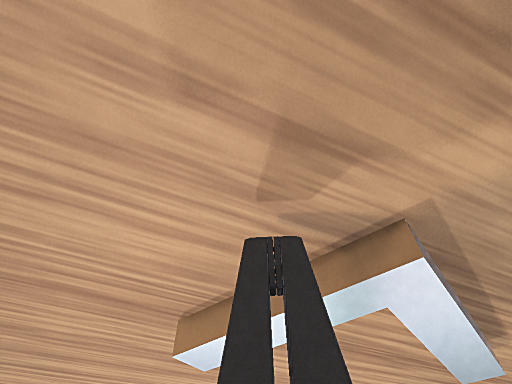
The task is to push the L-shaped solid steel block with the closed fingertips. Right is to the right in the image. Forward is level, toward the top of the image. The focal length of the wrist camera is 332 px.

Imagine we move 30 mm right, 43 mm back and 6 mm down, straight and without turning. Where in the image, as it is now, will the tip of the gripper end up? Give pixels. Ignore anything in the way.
(342, 297)

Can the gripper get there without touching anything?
No.

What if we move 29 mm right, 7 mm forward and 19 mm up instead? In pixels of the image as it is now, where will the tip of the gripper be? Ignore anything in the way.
(392, 277)
